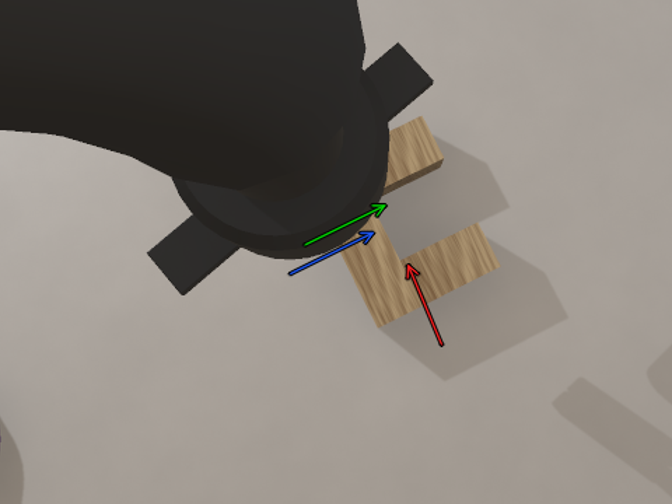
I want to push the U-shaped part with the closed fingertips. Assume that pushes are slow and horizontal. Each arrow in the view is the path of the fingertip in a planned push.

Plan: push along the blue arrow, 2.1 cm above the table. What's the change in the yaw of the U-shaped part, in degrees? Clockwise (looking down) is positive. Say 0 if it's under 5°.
0

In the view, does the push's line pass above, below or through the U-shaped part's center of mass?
Through it

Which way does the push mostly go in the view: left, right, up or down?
right
